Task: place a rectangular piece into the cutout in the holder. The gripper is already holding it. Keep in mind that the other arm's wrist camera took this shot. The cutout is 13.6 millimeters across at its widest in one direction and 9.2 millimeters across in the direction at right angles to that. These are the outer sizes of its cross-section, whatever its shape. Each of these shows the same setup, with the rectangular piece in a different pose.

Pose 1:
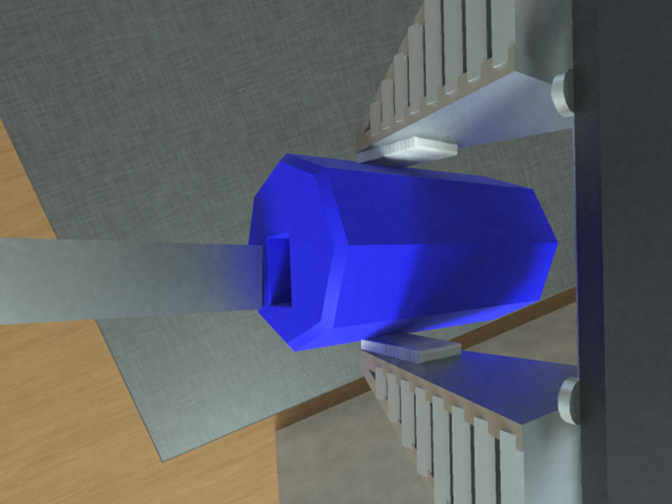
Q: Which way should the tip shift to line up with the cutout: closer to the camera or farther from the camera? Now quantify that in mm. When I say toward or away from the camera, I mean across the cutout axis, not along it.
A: 4.4 mm closer
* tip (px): [257, 276]

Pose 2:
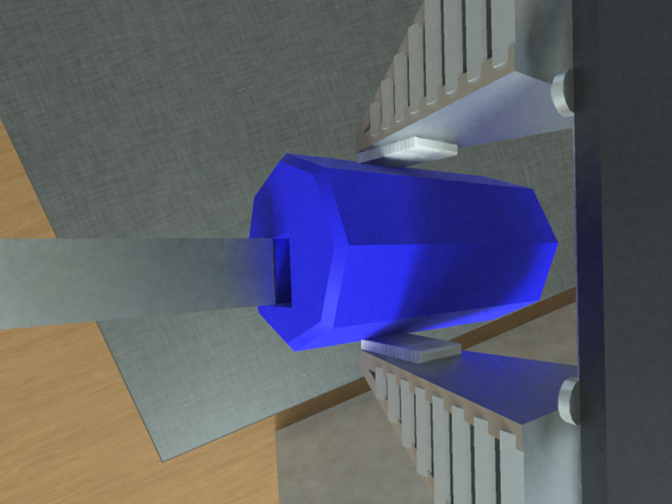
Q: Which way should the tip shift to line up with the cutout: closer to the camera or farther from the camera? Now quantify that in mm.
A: 0.0 mm
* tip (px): [268, 271]

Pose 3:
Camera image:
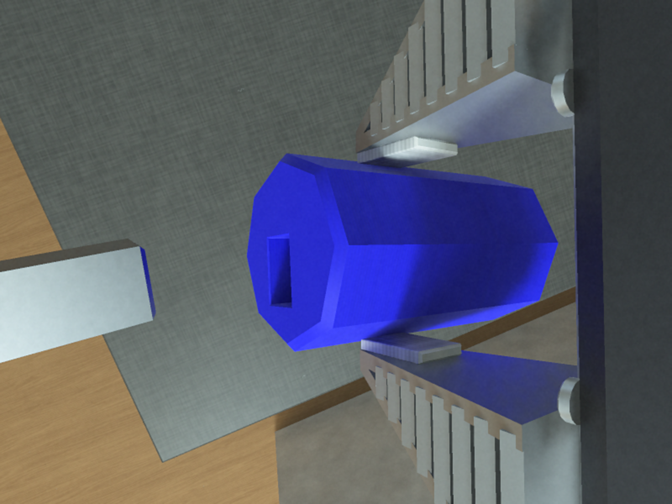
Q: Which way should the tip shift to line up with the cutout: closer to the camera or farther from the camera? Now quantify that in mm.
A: 0.5 mm farther
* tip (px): [145, 277]

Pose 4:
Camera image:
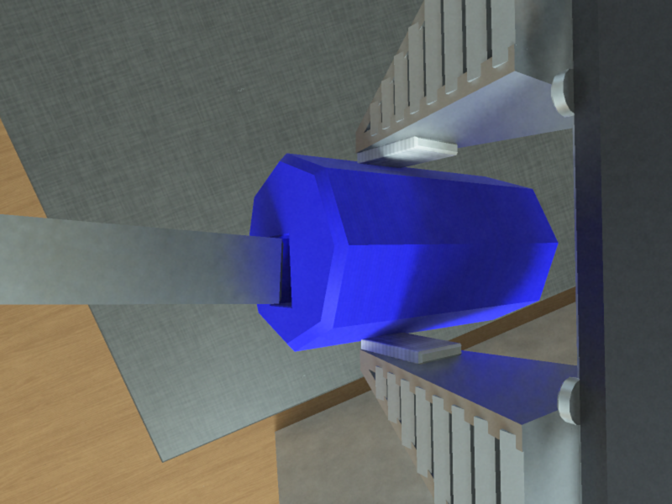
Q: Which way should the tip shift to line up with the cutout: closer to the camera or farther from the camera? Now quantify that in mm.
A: 0.5 mm closer
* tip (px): [274, 271]

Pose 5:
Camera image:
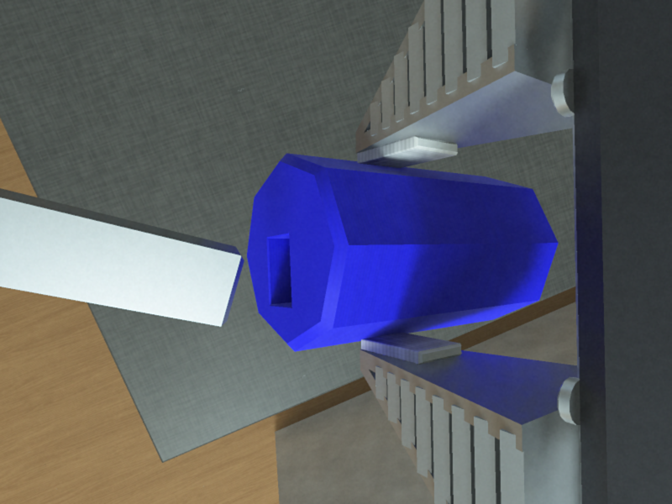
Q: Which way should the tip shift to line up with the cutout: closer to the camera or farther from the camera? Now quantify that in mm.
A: 5.2 mm farther
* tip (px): [233, 286]

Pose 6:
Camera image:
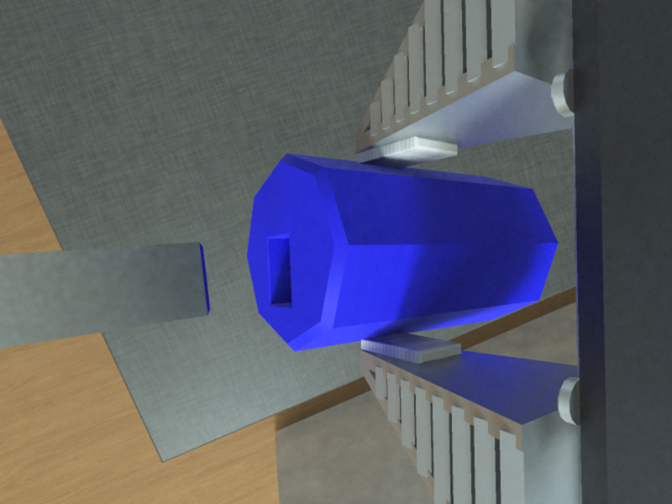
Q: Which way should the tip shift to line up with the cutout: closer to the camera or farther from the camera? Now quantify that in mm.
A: 1.3 mm farther
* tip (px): [200, 279]

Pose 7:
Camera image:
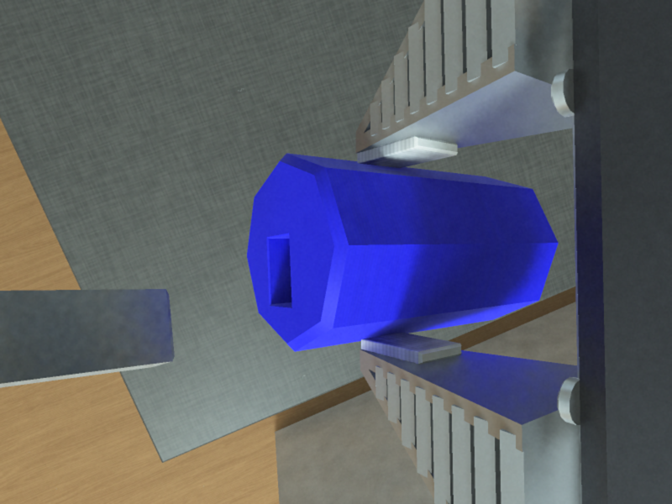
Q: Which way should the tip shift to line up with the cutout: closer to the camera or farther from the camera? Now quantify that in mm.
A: 4.1 mm closer
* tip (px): [163, 328]
